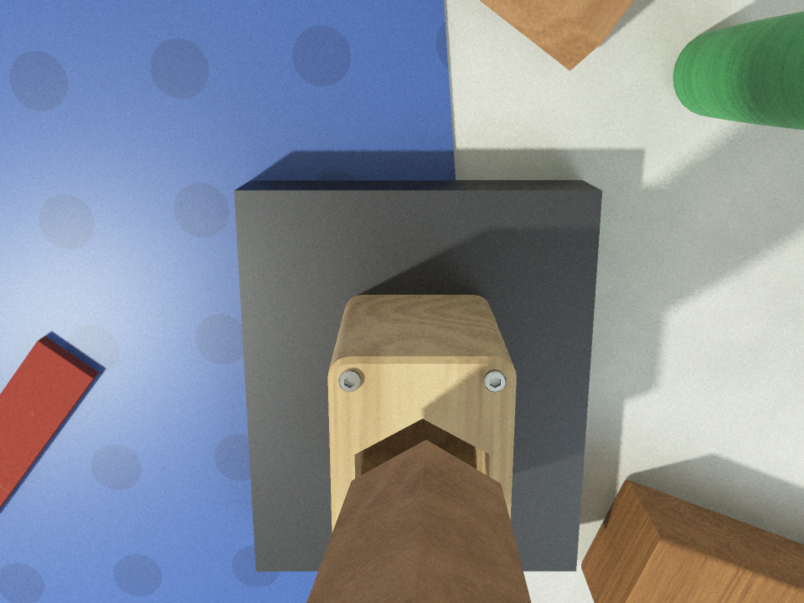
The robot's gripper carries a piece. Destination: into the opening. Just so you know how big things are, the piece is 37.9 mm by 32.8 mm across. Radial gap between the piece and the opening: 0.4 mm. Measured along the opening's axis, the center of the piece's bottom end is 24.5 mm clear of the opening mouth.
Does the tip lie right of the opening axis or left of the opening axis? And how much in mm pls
0 mm
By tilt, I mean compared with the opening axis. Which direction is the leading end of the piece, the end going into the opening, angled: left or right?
right
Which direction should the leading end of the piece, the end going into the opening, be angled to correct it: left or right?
left
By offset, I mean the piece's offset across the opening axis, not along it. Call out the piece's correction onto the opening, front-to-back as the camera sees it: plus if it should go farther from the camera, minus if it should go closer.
+5 mm
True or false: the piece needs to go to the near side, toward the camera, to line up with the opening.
False
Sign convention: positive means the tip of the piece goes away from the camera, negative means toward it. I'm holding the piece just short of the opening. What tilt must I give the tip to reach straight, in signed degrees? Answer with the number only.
-11
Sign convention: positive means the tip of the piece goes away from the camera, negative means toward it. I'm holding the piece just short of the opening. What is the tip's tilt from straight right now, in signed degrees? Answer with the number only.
11
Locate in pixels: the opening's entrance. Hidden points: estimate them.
(421, 489)
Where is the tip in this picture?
(425, 524)
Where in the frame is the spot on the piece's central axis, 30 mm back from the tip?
(422, 583)
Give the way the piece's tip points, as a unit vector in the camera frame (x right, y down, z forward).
[0.05, -0.07, 1.00]
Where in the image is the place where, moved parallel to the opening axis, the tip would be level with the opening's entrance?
(422, 471)
